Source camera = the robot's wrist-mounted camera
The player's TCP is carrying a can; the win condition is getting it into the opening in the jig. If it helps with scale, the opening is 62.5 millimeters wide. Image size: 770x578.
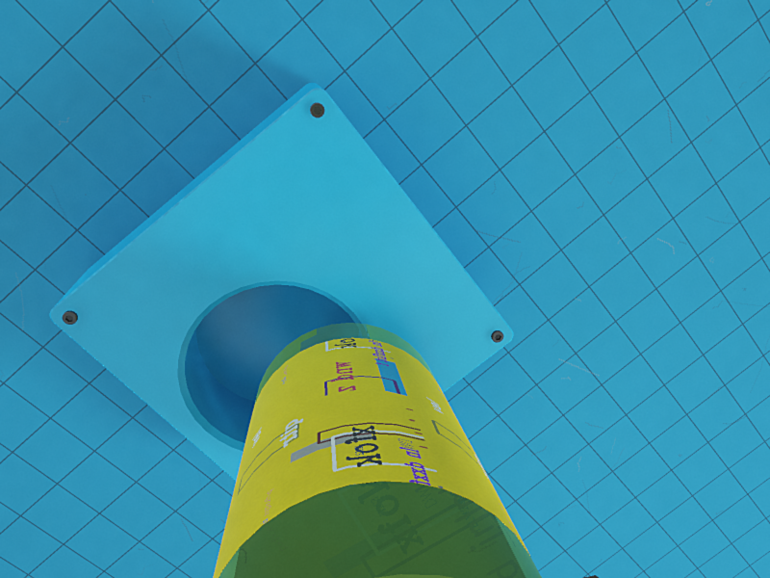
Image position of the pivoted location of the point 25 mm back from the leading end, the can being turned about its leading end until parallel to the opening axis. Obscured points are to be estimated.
[356, 452]
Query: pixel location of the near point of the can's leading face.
[342, 327]
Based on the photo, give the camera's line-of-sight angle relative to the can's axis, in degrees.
22.8°
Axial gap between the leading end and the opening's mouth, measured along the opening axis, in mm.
11 mm
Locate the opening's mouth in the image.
[278, 372]
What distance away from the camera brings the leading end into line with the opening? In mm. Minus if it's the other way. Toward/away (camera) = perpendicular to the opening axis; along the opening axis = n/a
-11
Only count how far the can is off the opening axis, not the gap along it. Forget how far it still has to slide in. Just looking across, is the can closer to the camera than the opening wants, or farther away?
farther away
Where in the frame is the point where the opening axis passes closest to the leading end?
[278, 387]
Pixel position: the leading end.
[348, 409]
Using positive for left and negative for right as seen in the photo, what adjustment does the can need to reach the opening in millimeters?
+22 mm
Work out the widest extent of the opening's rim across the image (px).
185 px
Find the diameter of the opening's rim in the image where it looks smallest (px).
163 px
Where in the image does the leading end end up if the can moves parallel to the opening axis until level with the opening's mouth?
[345, 393]
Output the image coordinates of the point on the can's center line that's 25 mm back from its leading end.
[352, 442]
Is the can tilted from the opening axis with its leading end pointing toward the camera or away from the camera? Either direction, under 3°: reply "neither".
Away
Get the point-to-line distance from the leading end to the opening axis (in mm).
25 mm
